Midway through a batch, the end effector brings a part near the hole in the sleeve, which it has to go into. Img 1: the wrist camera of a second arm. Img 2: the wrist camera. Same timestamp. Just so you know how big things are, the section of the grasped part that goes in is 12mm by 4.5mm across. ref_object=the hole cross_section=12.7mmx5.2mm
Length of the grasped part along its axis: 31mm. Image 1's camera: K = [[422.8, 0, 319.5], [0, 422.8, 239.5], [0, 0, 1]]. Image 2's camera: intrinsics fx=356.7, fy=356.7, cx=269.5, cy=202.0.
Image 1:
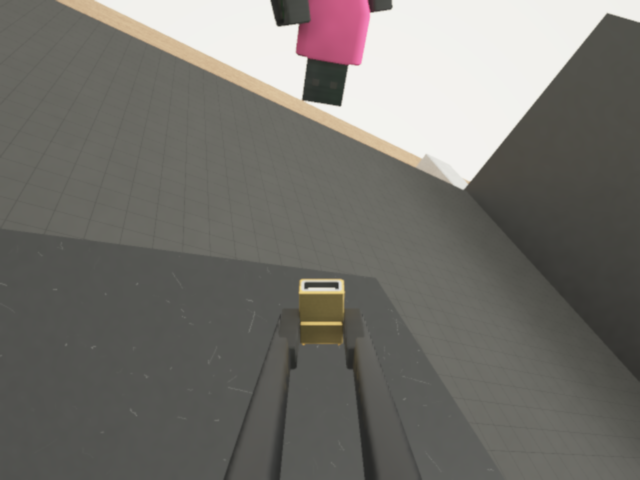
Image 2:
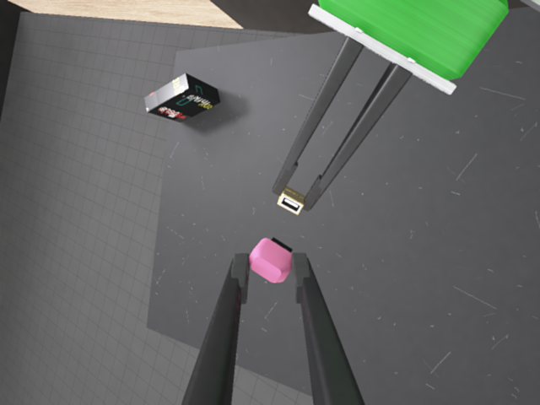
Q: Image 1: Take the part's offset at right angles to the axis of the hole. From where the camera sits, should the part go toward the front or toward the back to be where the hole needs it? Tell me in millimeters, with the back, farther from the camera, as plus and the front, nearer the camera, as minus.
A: -3.2 mm
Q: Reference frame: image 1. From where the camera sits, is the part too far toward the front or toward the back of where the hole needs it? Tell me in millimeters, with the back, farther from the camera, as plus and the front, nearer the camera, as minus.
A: +3.2 mm
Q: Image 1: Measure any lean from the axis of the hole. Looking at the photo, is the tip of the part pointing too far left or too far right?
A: It's pointing too far left.
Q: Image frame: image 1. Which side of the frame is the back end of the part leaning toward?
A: Right
